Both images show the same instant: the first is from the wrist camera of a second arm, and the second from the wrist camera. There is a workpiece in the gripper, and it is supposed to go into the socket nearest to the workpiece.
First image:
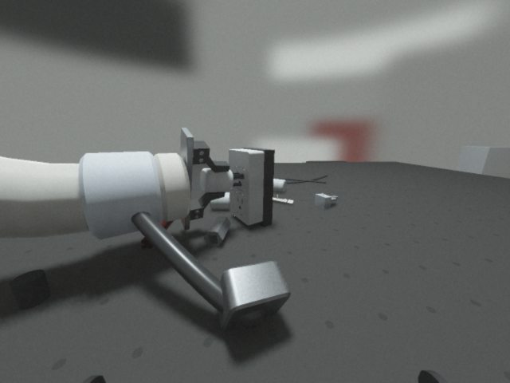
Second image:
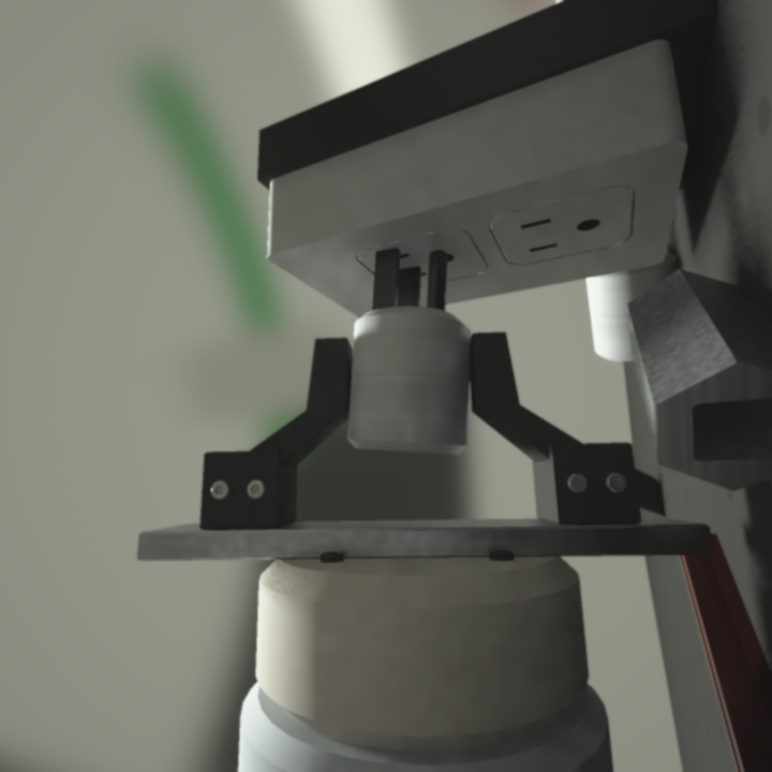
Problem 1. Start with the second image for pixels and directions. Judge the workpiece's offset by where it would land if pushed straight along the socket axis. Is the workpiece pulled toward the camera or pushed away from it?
pulled
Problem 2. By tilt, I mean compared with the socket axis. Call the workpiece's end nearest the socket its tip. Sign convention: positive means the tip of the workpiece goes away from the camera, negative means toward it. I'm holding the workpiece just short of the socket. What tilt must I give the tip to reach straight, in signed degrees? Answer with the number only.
4
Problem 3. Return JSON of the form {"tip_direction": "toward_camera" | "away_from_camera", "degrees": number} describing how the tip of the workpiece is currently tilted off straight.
{"tip_direction": "toward_camera", "degrees": 4}
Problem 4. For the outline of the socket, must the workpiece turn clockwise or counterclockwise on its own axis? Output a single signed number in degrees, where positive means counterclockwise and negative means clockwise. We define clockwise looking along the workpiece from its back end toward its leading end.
-3
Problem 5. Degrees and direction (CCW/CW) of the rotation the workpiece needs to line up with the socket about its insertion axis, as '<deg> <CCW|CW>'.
3 CW
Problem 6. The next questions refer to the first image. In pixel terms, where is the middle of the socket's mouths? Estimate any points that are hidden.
(239, 178)
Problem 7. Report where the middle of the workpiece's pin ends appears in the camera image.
(241, 179)
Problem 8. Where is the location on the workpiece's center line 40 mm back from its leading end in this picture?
(211, 180)
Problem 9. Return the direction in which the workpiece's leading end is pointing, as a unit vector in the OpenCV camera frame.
[0.85, -0.02, 0.52]
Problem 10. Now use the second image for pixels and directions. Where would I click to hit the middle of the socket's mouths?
(424, 263)
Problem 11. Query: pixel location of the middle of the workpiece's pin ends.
(417, 256)
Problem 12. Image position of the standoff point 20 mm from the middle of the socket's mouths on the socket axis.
(426, 333)
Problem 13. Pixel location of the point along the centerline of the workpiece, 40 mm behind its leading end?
(409, 410)
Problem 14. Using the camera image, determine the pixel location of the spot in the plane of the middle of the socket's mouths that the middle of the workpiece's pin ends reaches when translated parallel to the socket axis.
(417, 251)
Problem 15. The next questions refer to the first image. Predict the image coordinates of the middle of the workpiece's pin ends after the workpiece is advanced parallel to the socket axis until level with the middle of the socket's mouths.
(242, 179)
